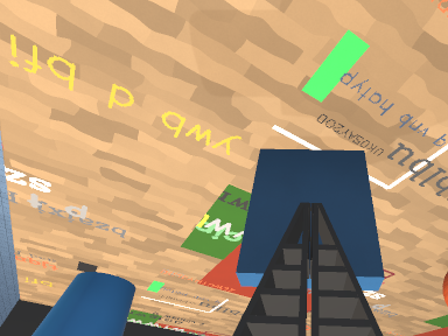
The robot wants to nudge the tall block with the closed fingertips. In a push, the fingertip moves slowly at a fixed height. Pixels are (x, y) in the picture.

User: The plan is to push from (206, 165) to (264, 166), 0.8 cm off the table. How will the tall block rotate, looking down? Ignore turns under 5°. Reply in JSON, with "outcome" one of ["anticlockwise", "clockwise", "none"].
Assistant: {"outcome": "none"}
